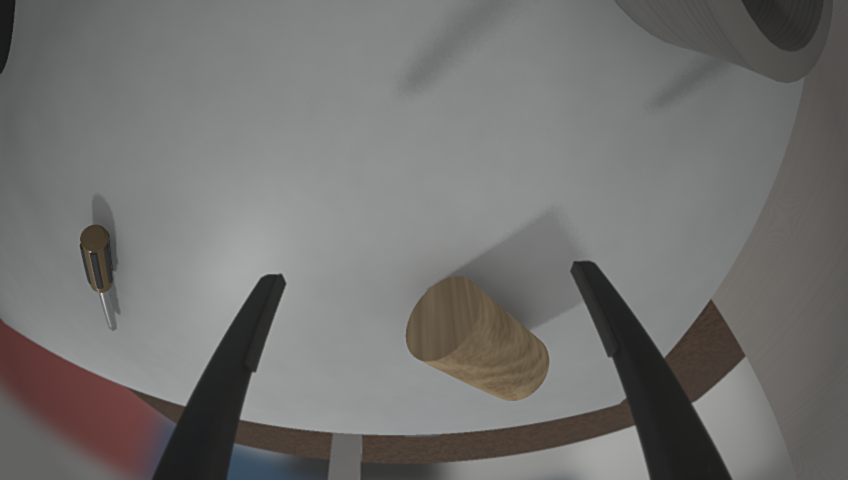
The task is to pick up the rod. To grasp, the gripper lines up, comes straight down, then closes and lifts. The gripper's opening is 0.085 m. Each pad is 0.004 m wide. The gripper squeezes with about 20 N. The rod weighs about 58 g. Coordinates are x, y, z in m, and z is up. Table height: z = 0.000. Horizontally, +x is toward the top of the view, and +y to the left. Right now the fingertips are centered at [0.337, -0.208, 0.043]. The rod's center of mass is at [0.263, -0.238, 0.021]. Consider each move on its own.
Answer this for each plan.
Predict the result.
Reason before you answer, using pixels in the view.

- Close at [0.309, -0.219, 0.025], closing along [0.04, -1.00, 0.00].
Open fingertips: [345, 296] and [558, 285]
Their height above the table: 0.025 m
Way in: clear.
Between the pads: nothing. They close 0.005 m to the side of it.
Answer: The fingers miss it, and close on air.

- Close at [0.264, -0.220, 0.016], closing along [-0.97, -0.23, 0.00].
Open fingertips: [430, 282] and [460, 373]
Their height above the table: 0.016 m
Way in: clear.
The fingers overlap it by 0.026 m from their tips.
They meet a corner or a slope.
That's too steep for friction to hold.
Answer: It slips out as the fingers close.

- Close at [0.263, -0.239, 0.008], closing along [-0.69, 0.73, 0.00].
Open fingertips: [424, 355] and [552, 286]
Their height above the table: 0.008 m
Way in: clear.
The fingers overlap it by 0.034 m from their tips.
Width at the pads: 0.041 m
Once gripped, the pads press on it head-on.
Weight: about 58 g
Center of mass: [484, 346], 0.001 m horizontally from the middle of where it's gripped
The pads can hold that.
Answer: It's held firmly, and lifts cleanly.

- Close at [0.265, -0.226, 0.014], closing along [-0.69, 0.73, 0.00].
Open fingertips: [402, 362] and [531, 293]
Their height above the table: 0.014 m
Way in: clear.
The fingers overlap it by 0.028 m from their tips.
Width at the pads: 0.041 m
Once gripped, the pads press on it head-on.
Weight: about 58 g
Center of mass: [484, 346], 0.010 m horizontally from the middle of where it's gripped
The pads can hold that.
Answer: It's held firmly, and lifts cleanly.

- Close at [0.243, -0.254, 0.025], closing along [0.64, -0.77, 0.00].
Open fingertips: [446, 393] and [576, 337]
Their height above the table: 0.025 m
Way in: clear.
The fingers overlap it by 0.016 m from their tips.
Width at the pads: 0.039 m
Once gripped, the pads press on it about 15° from head-on.
Weight: about 58 g
Center of mass: [484, 346], 0.025 m horizontally from the middle of where it's gripped
The pads can hold that.
Answer: It's held firmly, and lifts cleanly.
